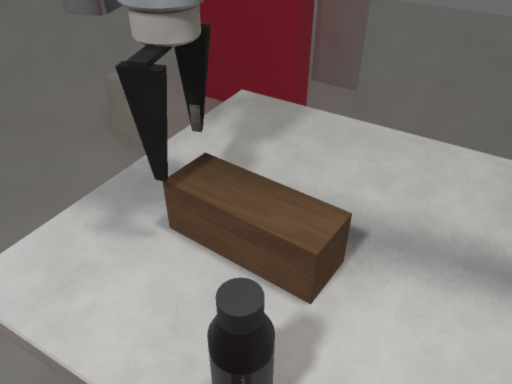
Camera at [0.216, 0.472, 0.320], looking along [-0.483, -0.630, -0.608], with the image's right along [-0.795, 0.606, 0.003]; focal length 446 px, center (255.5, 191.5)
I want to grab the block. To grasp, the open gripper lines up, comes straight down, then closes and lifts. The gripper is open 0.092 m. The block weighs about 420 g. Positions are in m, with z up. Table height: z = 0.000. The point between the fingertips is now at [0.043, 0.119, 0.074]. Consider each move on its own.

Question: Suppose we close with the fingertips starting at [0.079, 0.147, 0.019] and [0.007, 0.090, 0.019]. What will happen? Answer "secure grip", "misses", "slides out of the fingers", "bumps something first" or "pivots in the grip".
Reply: slides out of the fingers

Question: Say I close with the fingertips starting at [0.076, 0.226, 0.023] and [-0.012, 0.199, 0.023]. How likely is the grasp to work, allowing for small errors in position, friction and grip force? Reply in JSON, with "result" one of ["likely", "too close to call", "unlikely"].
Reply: {"result": "too close to call"}

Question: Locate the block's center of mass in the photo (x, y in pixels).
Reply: [252, 221]
